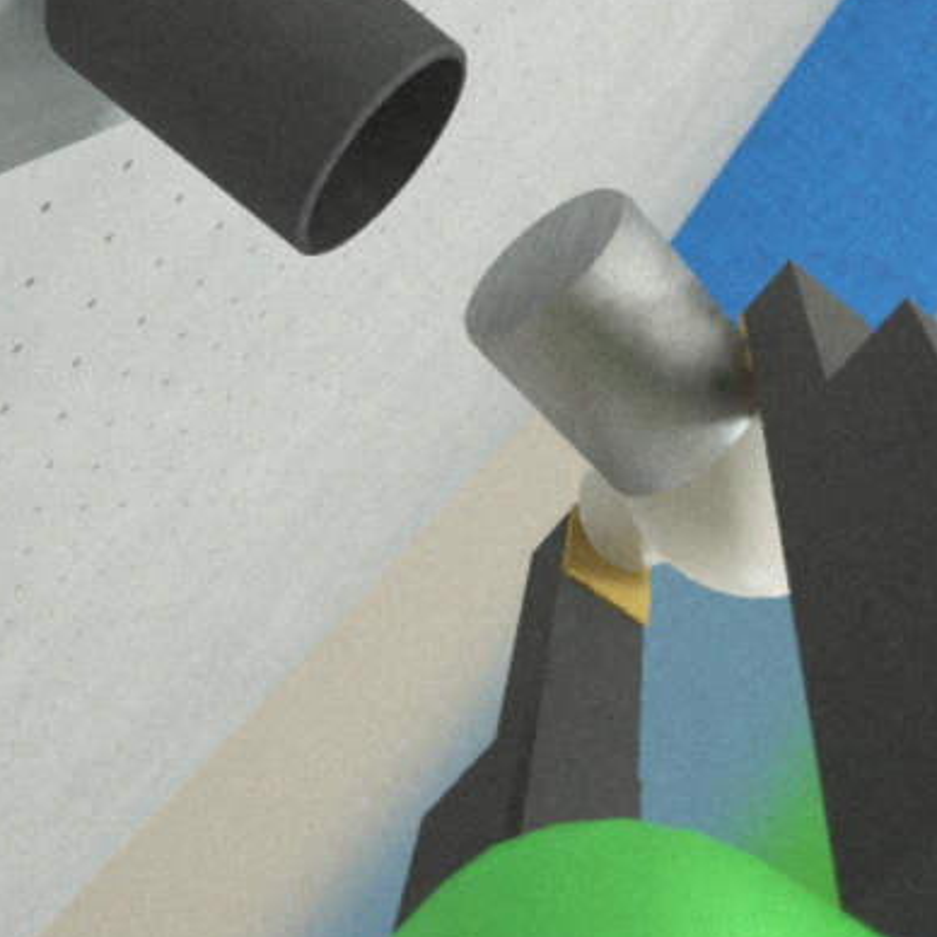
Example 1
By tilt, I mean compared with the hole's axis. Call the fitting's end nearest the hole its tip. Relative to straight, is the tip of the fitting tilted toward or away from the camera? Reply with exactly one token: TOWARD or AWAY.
TOWARD

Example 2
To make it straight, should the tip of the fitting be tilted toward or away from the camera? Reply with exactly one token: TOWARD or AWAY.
AWAY

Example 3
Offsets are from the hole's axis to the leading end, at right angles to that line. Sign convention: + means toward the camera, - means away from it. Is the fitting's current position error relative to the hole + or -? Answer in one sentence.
The error is -.

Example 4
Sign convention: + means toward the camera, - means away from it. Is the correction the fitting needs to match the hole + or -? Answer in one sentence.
The correction is +.

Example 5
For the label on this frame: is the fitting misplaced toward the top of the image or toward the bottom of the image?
Top

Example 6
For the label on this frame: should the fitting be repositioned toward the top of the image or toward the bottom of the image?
Bottom

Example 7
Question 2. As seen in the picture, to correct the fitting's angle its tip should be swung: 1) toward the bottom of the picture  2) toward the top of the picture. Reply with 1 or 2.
1

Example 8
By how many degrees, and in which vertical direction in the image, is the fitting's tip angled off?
8° up

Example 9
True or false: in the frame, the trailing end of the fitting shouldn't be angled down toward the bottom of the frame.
True
